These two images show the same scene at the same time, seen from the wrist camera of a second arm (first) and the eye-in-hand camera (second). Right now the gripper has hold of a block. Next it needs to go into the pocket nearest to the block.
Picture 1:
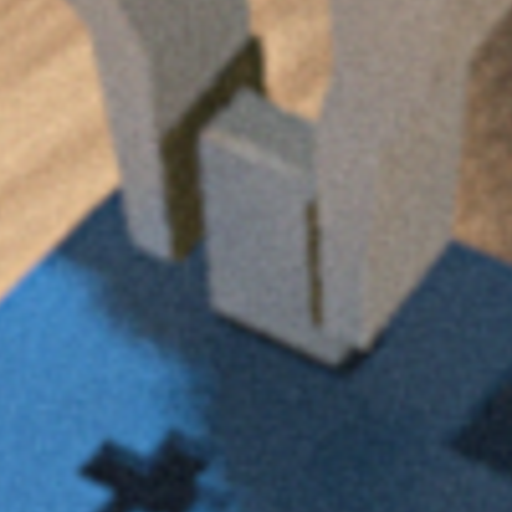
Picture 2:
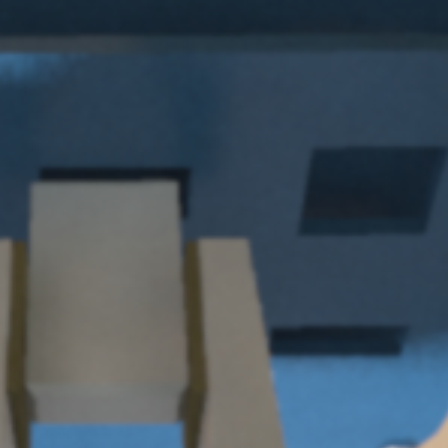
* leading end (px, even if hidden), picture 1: [294, 317]
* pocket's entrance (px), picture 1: [303, 325]
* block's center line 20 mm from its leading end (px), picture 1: [287, 170]
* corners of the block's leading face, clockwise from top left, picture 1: [254, 275], [363, 325], [334, 361], [224, 310]
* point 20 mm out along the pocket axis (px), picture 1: [308, 166]
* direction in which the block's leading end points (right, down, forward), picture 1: [0.03, 0.49, 0.87]
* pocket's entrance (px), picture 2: [115, 194]
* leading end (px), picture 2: [104, 197]
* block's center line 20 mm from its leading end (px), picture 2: [106, 367]
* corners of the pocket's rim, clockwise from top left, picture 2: [38, 168], [192, 166], [188, 219], [41, 220]
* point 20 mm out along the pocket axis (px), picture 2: [117, 351]
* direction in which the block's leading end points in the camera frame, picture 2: [0.00, -0.79, 0.62]
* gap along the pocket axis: 0.4 mm
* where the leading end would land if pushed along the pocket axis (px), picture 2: [104, 194]
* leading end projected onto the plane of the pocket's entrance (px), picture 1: [294, 321]
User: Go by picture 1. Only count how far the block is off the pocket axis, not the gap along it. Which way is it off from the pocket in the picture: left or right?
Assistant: Left
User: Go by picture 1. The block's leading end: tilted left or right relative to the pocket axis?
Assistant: right
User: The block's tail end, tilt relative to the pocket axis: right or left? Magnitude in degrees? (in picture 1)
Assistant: left, 3°
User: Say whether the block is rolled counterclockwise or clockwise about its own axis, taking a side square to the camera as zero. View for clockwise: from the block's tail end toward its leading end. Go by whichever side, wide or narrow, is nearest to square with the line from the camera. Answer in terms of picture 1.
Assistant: clockwise
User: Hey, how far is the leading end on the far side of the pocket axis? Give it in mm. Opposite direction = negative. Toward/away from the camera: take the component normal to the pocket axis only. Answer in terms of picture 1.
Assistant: 0.6
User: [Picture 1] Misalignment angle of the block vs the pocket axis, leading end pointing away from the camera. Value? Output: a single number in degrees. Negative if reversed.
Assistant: 5
